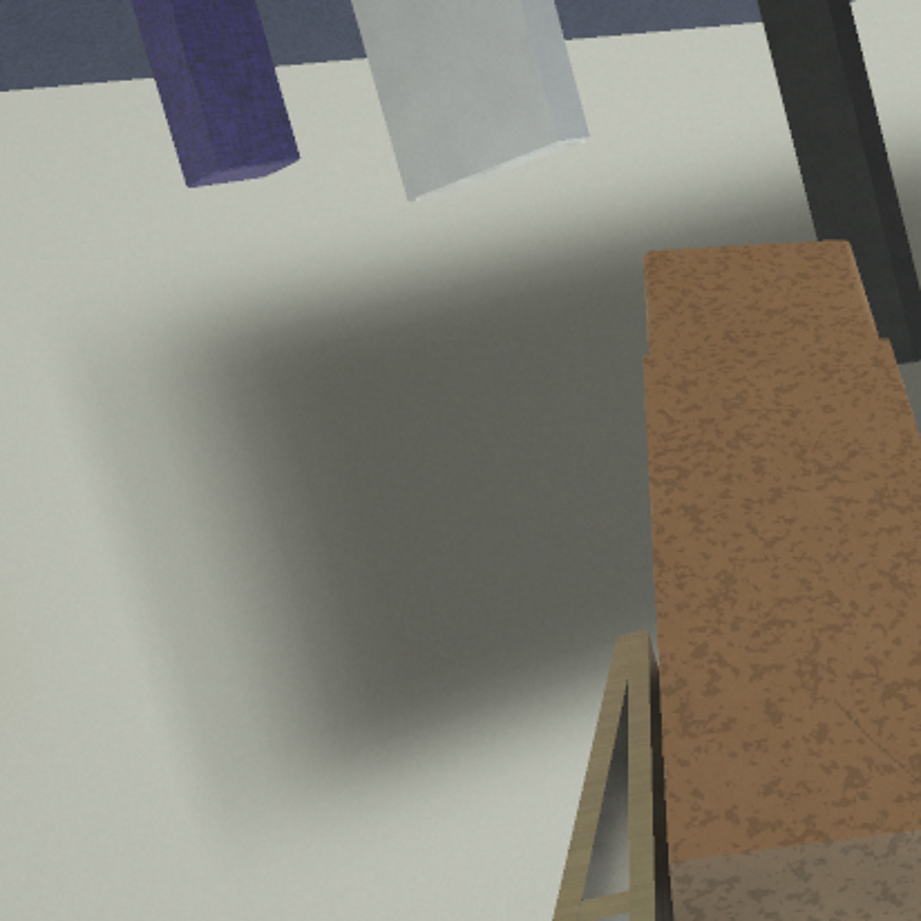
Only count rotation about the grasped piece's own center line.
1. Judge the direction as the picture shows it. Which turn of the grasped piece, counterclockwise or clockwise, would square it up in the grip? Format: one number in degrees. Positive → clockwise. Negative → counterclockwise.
-7
